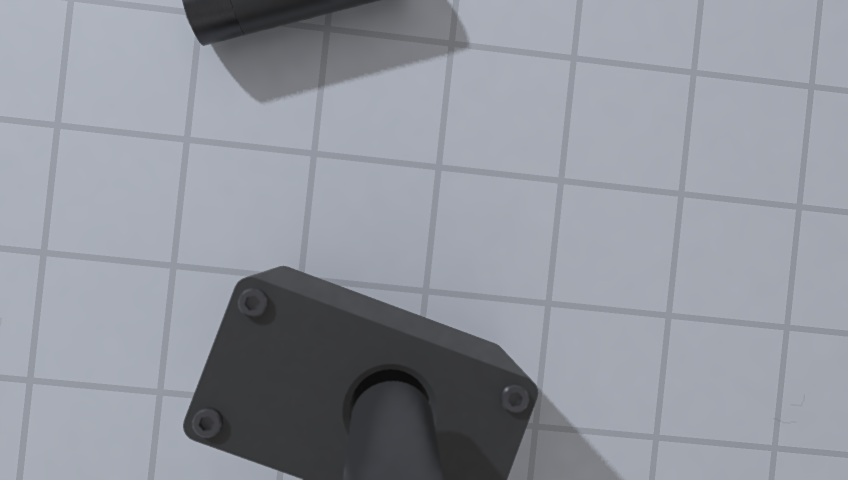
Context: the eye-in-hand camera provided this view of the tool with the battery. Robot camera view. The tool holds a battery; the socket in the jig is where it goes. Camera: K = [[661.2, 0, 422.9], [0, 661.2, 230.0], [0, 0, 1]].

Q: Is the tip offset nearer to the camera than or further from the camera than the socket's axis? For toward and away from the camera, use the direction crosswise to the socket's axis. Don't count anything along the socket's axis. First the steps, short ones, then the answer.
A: Tip at (392, 419), socket at (390, 411)
Gap along the axis ≈ 9.7 mm
Pushed straight in, it lands at (392, 408)
Its miss has a component of 3.3 px nearer to the camera
Scale that way ≈ 4.2 px/mm
Offset = 3.3 / 4.2 = 0.8 mm
Answer: Nearer

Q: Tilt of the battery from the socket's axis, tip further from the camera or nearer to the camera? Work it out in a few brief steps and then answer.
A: If it were straight, the battery would be seen about 16° from end-on
It's seen about 24° from end-on
Its back end leans 24 - 16 = 8° further from the camera, so its tip points nearer to the camera
Answer: Nearer
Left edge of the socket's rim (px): (349, 412)
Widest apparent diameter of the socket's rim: 82 px
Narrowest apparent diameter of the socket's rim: 81 px
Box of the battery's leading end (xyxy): [351, 380, 432, 458]
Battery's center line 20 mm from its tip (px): (392, 463)
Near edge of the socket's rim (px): (390, 370)
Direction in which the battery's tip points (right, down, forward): [-0.05, -0.14, 0.99]
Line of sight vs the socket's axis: 15°
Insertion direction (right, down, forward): [-0.05, 0.00, 1.00]
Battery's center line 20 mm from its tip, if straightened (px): (392, 449)
